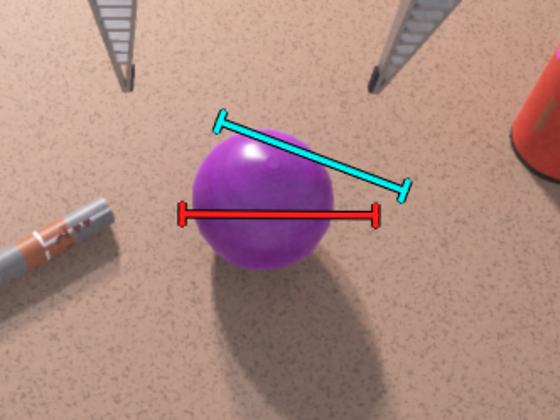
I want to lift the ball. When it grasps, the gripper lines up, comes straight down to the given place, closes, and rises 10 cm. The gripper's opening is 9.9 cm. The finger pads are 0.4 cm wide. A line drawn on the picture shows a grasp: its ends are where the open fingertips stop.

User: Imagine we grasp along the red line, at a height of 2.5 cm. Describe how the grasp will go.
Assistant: It's held firmly, and lifts cleanly.
